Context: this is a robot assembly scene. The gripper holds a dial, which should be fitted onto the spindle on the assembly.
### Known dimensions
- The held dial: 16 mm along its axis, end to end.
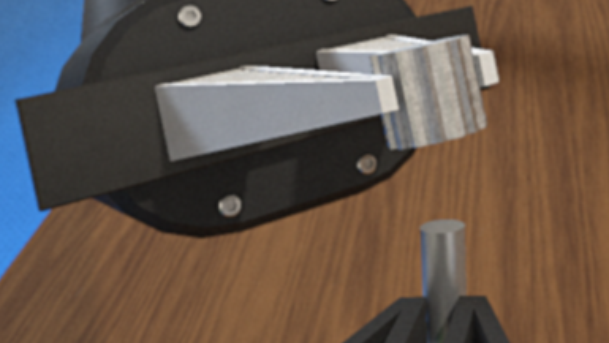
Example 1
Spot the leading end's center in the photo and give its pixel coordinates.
[438, 135]
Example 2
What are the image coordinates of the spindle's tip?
[442, 226]
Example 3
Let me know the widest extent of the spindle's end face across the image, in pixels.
45
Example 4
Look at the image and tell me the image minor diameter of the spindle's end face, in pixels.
13
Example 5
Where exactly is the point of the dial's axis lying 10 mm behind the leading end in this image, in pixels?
[426, 78]
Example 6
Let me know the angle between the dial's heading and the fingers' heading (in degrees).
90
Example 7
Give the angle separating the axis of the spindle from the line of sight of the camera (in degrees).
73
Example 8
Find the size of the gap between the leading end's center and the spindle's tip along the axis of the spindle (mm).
16.8
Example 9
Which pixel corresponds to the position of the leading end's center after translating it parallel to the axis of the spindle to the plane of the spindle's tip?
[441, 233]
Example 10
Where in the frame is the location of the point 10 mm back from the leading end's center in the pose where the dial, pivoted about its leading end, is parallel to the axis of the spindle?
[436, 77]
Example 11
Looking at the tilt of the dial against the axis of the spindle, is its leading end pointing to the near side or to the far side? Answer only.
Near side
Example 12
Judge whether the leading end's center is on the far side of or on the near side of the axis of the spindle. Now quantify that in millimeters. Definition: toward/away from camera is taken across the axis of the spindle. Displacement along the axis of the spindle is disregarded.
3.8 mm to the near side
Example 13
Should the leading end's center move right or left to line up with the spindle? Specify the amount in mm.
0.2 mm right
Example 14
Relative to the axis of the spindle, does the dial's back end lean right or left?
Left
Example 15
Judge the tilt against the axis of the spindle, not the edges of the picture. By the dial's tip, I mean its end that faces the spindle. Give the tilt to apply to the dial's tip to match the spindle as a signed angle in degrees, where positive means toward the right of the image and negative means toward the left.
-10°
